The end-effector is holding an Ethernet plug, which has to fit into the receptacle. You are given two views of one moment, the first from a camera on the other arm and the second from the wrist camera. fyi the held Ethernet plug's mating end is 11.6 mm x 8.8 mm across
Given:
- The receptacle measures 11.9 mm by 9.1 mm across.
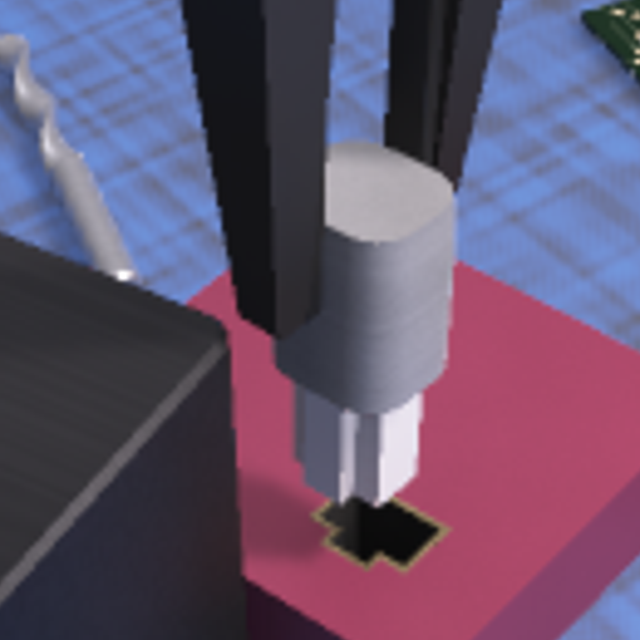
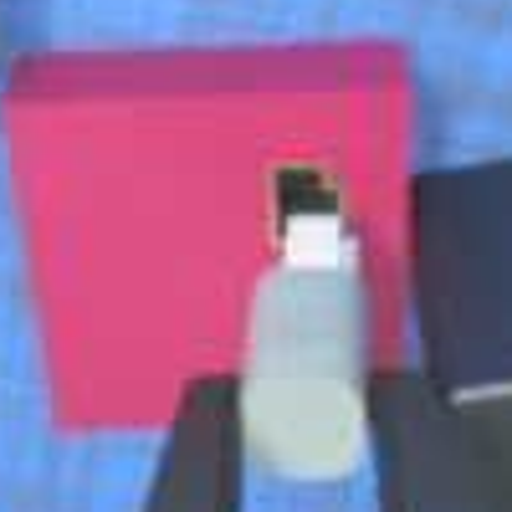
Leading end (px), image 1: x=353, y=468
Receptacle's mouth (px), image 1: x=379, y=523
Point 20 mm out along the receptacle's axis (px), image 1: x=380, y=392
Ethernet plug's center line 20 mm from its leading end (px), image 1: x=360, y=323
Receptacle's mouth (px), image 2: x=299, y=205
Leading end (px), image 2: x=315, y=251
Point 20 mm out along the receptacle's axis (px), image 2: x=302, y=285
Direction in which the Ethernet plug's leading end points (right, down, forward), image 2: [0.09, -0.56, 0.83]
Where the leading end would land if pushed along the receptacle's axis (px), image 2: x=313, y=217
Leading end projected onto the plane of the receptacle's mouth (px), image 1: x=354, y=525
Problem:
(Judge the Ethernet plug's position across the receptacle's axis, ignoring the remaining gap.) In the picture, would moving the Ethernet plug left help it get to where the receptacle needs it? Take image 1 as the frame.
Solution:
No
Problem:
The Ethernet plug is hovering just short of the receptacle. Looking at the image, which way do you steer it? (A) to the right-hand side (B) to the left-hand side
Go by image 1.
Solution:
A
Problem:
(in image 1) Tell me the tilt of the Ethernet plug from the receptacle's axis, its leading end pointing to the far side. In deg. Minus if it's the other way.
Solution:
-3
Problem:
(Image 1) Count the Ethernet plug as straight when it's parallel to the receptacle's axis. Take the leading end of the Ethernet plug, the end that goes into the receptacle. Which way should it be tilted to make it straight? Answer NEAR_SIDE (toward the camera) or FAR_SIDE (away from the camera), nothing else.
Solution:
FAR_SIDE
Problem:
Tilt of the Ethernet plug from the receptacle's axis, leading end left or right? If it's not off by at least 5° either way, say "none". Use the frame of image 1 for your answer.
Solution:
none
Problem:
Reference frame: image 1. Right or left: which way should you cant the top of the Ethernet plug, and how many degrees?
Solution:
Left, 2 degrees
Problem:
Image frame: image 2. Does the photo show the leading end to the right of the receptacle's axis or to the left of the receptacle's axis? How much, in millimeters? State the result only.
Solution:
Right, 2 mm
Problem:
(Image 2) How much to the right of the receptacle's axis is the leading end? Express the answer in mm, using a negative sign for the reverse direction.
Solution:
2
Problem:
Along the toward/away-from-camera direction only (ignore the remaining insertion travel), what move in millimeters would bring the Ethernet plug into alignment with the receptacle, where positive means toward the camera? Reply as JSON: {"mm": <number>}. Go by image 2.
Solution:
{"mm": 2}
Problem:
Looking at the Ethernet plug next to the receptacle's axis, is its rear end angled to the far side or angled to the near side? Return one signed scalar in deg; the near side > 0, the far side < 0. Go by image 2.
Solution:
0
